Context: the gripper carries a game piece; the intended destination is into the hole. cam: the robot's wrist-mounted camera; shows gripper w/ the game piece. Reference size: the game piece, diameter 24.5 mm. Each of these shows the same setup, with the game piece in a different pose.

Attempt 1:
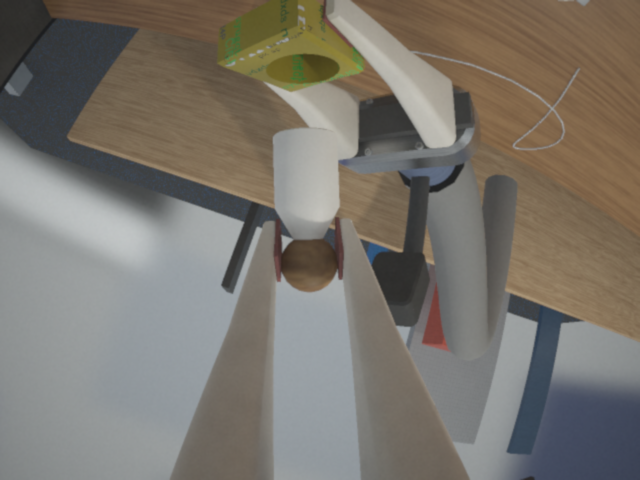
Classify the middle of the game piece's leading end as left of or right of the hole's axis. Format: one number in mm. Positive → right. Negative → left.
0.0
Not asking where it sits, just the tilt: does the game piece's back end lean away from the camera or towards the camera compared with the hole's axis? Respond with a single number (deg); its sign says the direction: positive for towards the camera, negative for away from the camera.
0
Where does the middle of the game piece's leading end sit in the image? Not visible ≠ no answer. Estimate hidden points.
(304, 135)

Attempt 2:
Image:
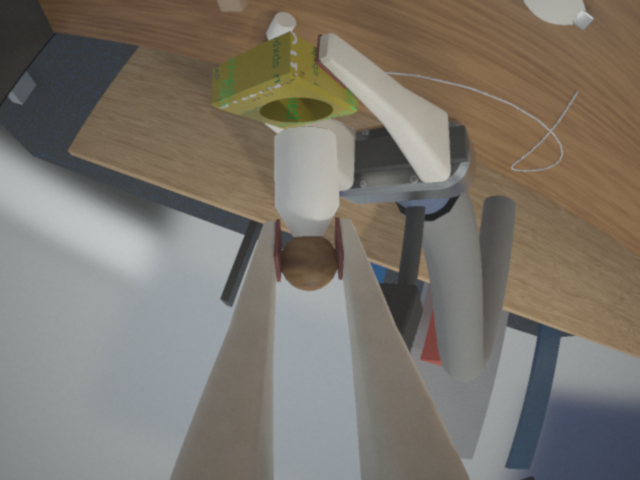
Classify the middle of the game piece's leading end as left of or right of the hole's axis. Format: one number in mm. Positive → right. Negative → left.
3.3
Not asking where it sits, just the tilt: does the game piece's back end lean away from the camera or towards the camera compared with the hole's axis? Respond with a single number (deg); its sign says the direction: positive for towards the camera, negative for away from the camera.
4
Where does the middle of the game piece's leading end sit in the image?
(305, 137)

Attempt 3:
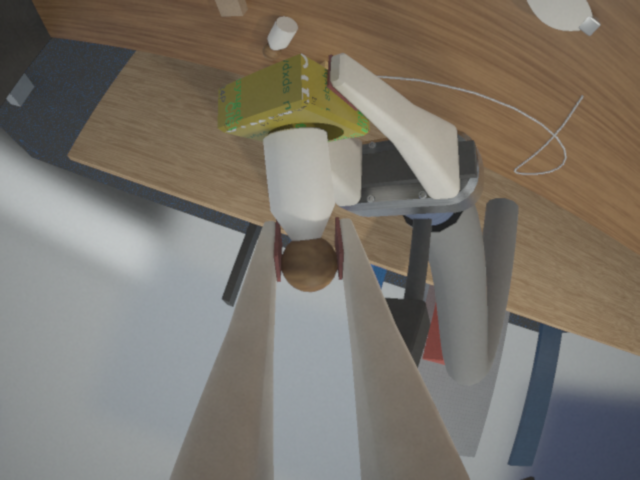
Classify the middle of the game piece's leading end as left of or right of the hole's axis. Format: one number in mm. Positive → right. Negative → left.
-4.4
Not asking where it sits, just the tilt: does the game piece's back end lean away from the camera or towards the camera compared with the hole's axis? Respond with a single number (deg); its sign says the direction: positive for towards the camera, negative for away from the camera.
-2
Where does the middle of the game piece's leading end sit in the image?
(294, 136)

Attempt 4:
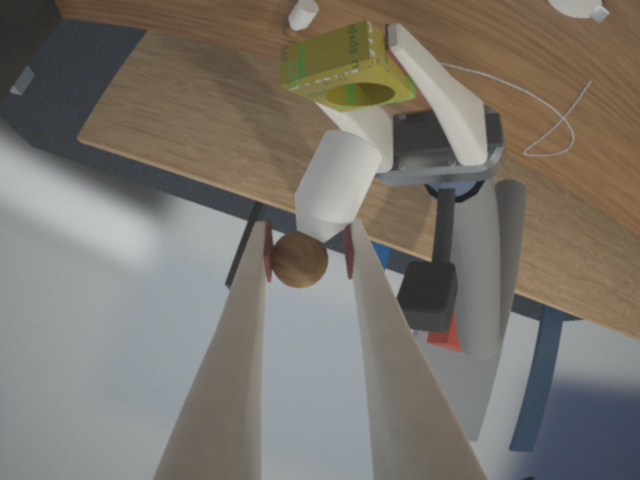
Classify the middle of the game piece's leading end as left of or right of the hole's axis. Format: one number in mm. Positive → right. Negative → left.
-3.8
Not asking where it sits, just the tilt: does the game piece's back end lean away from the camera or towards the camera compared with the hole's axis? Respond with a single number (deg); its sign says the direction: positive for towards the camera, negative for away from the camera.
9
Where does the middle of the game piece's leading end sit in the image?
(353, 145)
